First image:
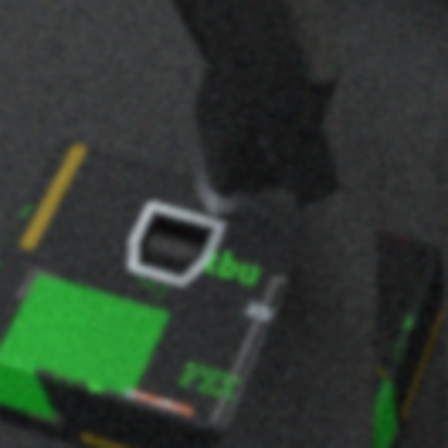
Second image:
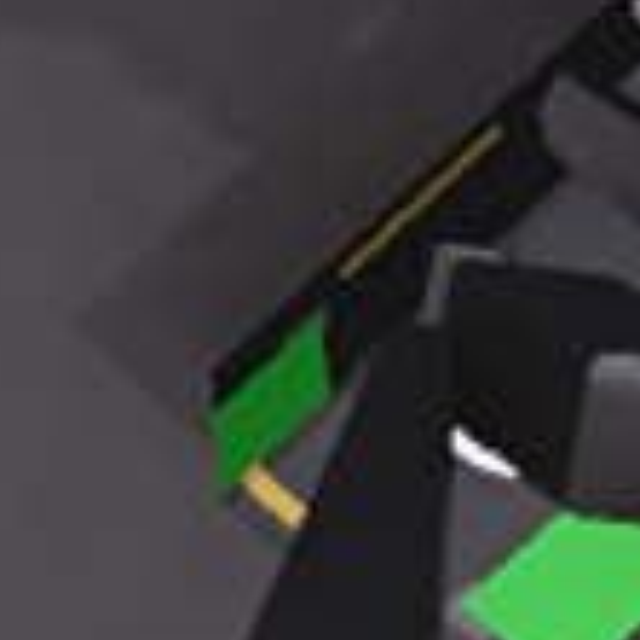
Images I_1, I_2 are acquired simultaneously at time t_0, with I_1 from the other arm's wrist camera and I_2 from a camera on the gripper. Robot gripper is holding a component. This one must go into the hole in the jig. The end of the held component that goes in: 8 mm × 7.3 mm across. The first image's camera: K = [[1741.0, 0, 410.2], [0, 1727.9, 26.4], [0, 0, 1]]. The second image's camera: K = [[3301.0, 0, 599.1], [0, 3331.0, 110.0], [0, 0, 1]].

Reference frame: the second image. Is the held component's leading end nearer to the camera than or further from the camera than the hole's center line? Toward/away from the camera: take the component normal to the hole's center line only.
nearer
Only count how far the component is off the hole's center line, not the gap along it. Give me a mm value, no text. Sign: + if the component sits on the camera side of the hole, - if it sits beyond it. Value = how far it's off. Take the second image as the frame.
10
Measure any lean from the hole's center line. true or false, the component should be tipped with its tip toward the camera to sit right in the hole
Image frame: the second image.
true
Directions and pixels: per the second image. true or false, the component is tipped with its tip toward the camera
false
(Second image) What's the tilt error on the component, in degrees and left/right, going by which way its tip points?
14.5° left
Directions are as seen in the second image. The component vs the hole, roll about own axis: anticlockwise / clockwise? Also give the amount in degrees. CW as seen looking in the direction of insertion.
32.6 degrees anticlockwise
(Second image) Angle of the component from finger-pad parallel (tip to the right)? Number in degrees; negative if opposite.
-20.2
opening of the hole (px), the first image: (172, 244)
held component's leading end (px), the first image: (227, 186)
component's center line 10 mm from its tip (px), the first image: (240, 152)
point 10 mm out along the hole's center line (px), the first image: (160, 204)
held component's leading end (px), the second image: (471, 303)
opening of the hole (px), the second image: (515, 406)
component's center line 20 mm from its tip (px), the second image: (564, 368)
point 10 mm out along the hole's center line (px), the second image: (532, 470)
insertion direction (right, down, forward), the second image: [-0.14, -0.37, 0.92]
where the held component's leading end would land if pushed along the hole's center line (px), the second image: (469, 292)
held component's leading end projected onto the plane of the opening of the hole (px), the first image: (229, 193)
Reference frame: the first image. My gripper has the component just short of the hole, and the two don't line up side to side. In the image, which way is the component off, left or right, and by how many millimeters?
Right, 9 mm
